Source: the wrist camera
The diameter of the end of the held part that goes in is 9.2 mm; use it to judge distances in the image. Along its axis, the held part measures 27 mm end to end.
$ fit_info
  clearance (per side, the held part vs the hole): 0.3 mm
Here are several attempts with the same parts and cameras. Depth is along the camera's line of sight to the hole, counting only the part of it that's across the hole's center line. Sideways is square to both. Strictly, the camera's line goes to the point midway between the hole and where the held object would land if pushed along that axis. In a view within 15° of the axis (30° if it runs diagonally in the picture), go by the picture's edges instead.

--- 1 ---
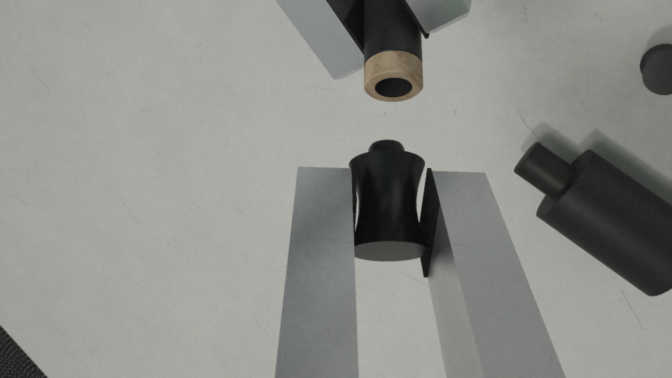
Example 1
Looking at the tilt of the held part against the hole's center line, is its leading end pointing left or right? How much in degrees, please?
0°
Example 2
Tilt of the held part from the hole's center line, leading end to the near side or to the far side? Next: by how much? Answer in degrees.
1° to the near side
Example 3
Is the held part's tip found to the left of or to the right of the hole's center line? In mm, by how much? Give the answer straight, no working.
2.1 mm left
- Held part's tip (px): (386, 146)
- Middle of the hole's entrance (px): (393, 87)
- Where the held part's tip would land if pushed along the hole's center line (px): (385, 88)
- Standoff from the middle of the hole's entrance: 16.9 mm

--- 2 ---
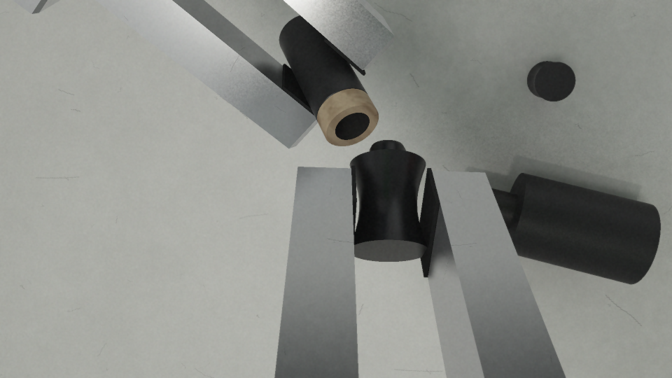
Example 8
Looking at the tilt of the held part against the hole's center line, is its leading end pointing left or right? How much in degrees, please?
26° right
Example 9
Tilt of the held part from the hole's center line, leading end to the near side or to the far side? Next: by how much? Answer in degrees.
7° to the near side
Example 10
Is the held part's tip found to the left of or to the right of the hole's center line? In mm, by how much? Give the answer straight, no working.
5.3 mm right
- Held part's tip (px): (387, 147)
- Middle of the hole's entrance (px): (352, 126)
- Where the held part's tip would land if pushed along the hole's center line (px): (369, 116)
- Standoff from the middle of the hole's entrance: 11.5 mm

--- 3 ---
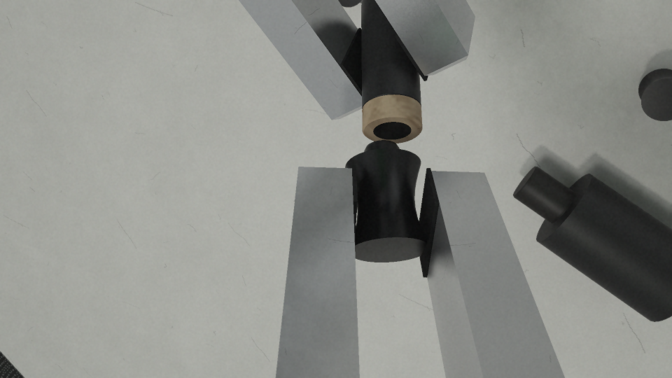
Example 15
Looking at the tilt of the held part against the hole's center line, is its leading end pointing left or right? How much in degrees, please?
3° left
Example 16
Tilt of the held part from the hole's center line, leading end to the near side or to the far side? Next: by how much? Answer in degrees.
1° to the far side
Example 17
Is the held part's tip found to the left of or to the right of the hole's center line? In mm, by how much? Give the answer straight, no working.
2.8 mm left
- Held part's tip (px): (381, 147)
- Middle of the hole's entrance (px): (392, 131)
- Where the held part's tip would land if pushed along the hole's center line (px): (381, 128)
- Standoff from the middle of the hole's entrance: 5.3 mm

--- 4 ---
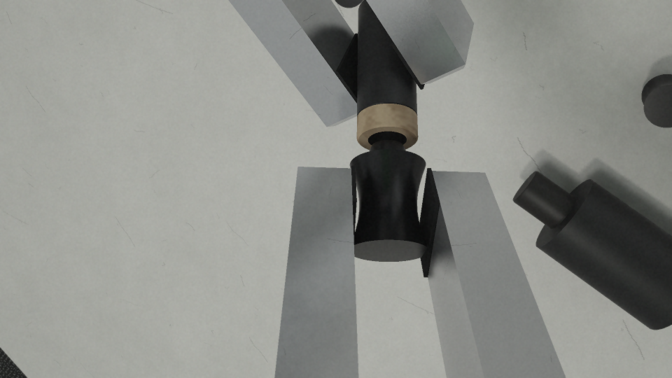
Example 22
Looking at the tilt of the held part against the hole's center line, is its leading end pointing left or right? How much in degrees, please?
0°
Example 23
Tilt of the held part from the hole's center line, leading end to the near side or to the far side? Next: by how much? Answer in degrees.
0°
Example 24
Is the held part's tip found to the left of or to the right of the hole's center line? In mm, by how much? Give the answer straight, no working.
0.0 mm
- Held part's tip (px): (387, 147)
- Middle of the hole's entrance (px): (387, 140)
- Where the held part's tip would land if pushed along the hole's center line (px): (387, 140)
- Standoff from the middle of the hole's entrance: 1.9 mm

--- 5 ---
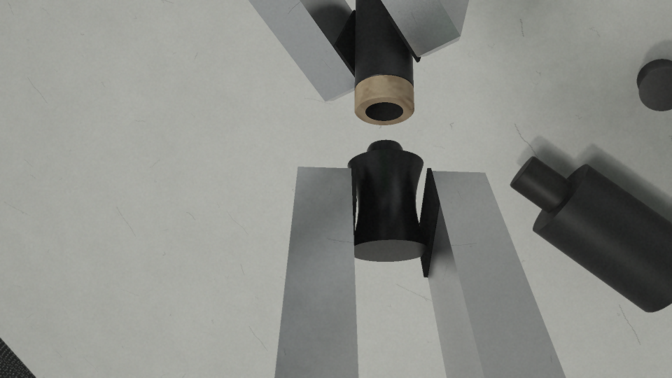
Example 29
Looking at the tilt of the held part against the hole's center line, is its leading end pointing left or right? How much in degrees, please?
1° left
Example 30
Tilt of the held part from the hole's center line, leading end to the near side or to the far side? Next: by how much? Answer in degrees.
0°
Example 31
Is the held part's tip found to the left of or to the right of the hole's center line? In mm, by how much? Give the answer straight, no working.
0.0 mm
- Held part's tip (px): (384, 146)
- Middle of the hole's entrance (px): (384, 111)
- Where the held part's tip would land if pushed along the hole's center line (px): (384, 111)
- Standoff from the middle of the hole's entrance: 10.1 mm

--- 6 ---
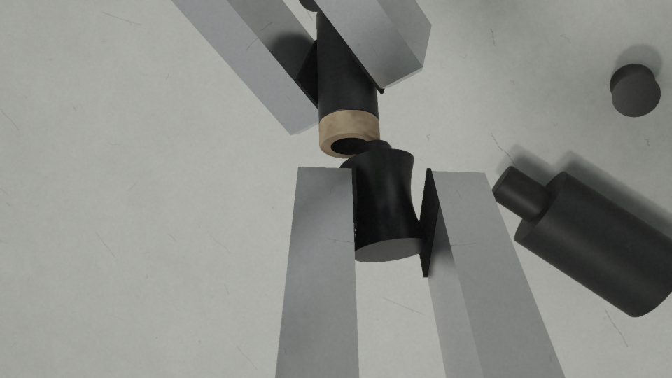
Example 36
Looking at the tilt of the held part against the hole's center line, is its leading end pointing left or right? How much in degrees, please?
6° left
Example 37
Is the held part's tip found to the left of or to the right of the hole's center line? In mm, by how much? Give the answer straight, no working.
5.8 mm right
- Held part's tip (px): (373, 147)
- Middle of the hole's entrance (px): (350, 146)
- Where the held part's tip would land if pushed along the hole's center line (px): (373, 145)
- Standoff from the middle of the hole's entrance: 0.5 mm

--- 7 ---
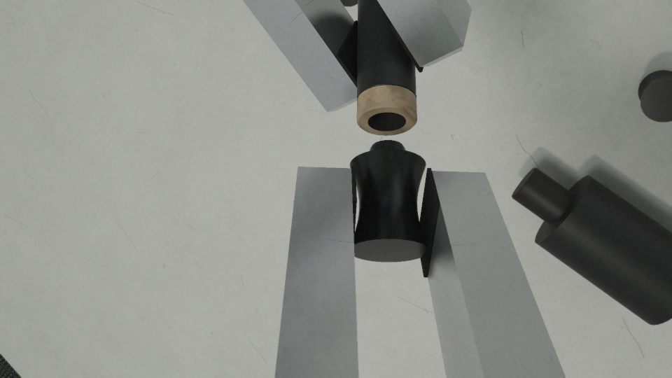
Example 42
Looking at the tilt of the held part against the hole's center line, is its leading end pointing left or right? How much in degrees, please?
0°
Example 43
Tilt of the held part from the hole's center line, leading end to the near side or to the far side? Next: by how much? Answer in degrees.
0°
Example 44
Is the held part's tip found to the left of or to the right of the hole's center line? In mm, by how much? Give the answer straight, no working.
0.0 mm
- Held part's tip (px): (387, 147)
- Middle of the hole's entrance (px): (386, 122)
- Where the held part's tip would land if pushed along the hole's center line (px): (387, 122)
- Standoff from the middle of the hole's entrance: 7.2 mm

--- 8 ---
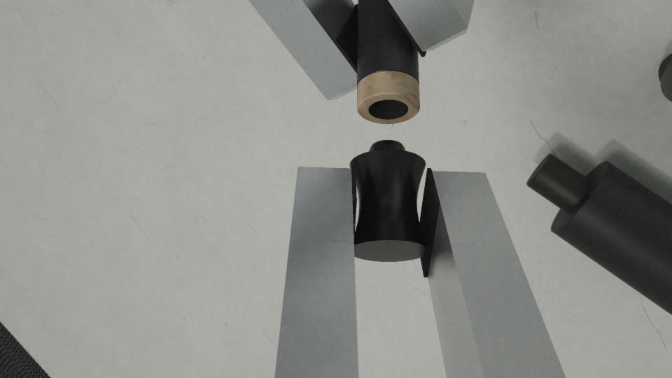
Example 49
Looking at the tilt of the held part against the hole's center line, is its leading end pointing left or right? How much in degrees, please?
0°
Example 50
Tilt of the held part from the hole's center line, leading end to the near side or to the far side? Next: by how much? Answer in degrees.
0°
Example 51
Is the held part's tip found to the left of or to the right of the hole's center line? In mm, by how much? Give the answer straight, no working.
0.4 mm left
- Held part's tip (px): (387, 146)
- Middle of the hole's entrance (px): (388, 109)
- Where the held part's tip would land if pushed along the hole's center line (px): (386, 122)
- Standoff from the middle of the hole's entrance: 6.9 mm
